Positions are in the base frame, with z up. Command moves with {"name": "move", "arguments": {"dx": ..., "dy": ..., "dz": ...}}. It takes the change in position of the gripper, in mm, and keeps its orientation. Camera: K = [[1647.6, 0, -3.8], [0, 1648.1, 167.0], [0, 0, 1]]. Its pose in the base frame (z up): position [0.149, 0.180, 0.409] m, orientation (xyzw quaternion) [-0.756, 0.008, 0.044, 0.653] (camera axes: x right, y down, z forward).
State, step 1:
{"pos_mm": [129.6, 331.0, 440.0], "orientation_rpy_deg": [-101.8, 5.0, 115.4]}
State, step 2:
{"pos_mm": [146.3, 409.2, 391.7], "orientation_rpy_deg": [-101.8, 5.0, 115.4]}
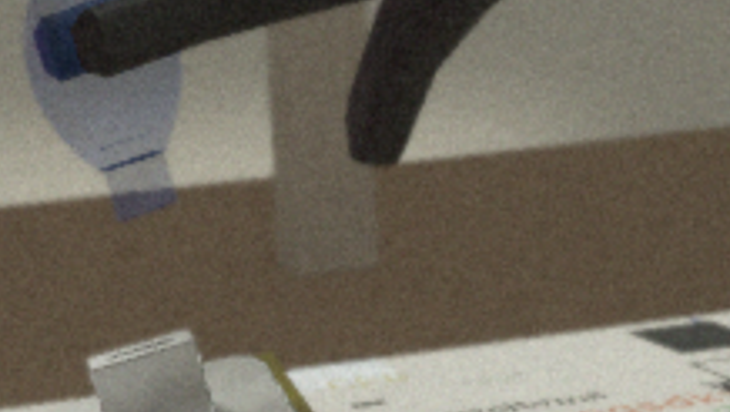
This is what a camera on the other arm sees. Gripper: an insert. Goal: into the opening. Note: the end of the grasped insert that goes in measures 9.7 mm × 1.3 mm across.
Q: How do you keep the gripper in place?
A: {"name": "move", "arguments": {"dx": 0.0, "dy": 0.0, "dz": 0.0}}

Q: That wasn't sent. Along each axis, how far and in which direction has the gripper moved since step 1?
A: [16.7, 78.2, -48.3]
